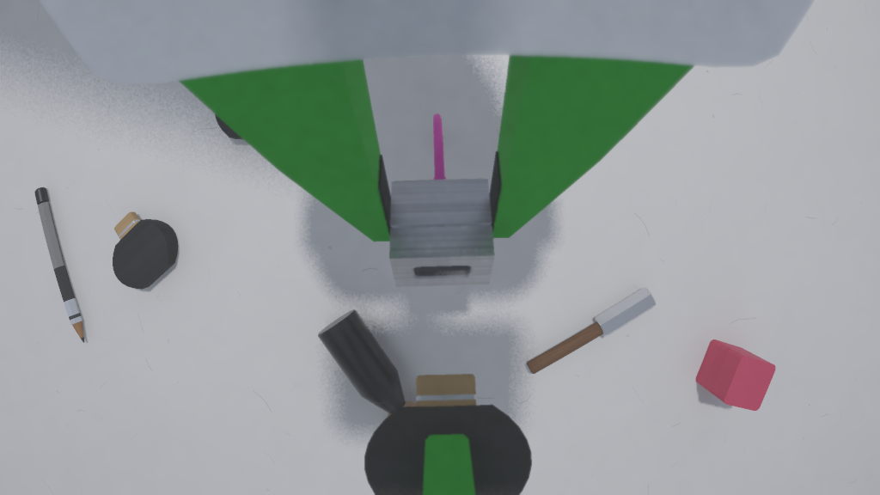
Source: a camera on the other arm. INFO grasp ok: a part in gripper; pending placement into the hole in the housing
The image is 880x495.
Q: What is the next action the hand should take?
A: Tilt the part's tail end 3° nearer to the camera, pivoting on its tip. Then slide it straight in.
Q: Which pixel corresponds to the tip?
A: (445, 376)
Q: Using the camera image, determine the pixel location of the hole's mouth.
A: (442, 272)
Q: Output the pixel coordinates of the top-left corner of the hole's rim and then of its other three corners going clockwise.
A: (413, 267), (471, 266), (470, 276), (414, 278)
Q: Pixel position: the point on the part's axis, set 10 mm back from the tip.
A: (446, 417)
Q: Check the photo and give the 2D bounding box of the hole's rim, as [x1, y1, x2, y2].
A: [413, 266, 471, 278]
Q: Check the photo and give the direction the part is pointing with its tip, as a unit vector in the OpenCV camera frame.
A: [-0.02, -0.91, 0.42]
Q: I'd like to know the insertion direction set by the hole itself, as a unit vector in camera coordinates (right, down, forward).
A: [-0.02, -0.89, 0.46]
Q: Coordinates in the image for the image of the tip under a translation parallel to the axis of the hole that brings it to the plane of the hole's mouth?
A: (442, 272)
